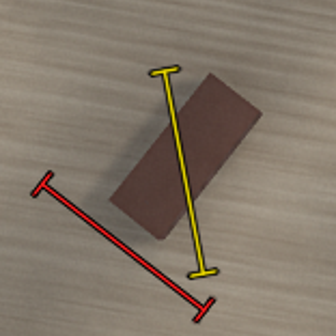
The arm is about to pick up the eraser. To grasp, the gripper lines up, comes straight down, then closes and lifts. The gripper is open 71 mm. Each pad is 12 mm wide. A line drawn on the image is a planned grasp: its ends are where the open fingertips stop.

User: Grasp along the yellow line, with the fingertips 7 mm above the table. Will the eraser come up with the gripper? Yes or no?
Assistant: Yes
